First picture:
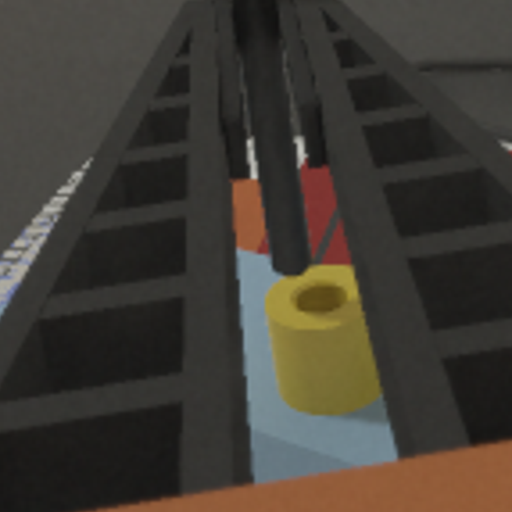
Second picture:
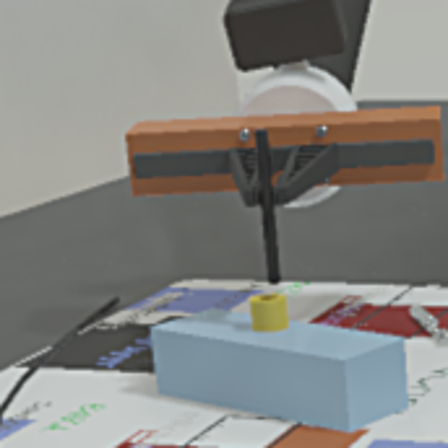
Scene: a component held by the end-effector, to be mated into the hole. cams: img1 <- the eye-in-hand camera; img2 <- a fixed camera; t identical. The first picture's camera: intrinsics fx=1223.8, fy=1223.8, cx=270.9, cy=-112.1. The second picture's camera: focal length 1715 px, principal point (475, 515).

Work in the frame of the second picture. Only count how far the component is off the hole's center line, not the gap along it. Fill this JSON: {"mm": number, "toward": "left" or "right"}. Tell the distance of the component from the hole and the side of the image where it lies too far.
{"mm": 3, "toward": "right"}

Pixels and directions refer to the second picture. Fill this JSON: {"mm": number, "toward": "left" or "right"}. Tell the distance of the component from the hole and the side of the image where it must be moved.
{"mm": 3, "toward": "left"}
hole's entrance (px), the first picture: (320, 295)
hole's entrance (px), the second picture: (267, 297)
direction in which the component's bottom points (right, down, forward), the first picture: [0.13, 0.95, 0.28]
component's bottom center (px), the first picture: (293, 269)
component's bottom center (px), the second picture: (274, 284)
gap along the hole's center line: 5 mm
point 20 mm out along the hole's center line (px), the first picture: (299, 156)
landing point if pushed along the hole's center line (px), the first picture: (298, 304)
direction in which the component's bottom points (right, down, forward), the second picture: [0.05, 0.95, 0.30]
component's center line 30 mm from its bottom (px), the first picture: (261, 58)
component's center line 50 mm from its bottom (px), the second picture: (263, 157)
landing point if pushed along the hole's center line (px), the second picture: (275, 296)

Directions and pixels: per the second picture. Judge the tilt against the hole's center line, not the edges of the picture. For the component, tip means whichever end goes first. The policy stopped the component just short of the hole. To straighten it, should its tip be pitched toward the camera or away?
Its tip should be pitched away from the camera.

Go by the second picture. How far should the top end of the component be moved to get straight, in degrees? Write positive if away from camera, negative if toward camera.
-3.4°

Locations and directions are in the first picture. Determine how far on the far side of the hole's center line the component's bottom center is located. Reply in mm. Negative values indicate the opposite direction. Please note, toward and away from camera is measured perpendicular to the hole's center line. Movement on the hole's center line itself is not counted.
-1

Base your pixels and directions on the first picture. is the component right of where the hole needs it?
no

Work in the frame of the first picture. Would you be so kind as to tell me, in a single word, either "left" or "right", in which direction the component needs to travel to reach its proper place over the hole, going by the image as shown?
right
